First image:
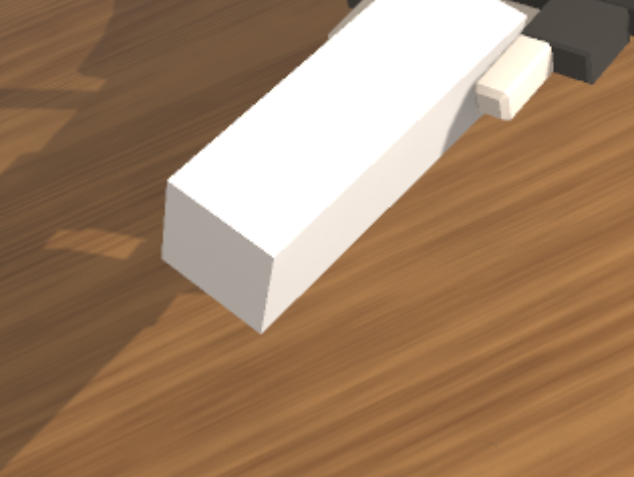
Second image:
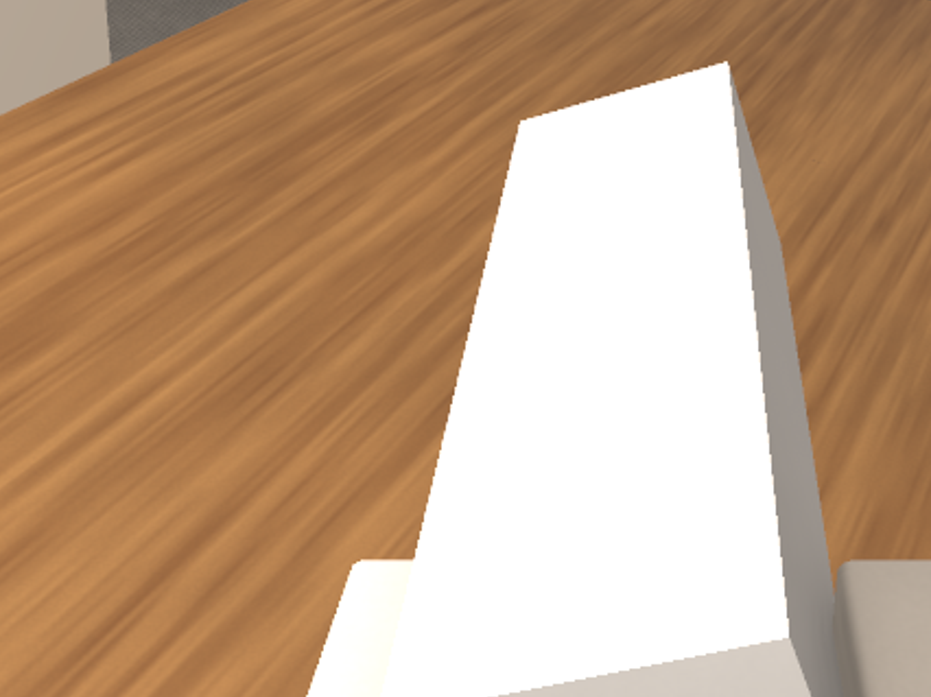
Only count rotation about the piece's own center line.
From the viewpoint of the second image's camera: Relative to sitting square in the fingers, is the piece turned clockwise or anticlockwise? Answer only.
Anticlockwise

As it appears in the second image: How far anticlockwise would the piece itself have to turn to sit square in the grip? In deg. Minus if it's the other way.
-17

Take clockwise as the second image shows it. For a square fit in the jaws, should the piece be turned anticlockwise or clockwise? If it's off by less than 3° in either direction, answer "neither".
Clockwise

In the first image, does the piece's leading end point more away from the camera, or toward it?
Toward
